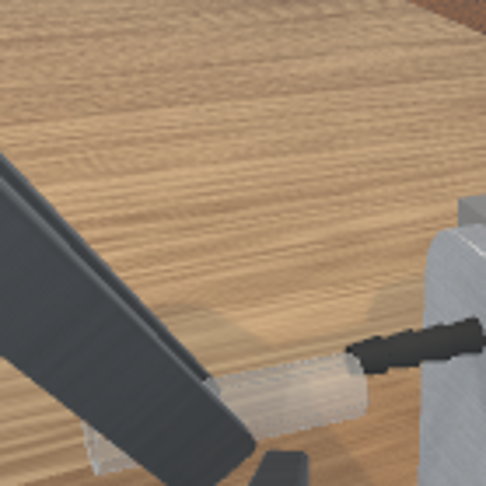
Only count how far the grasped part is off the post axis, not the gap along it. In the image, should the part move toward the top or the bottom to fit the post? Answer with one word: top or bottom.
top
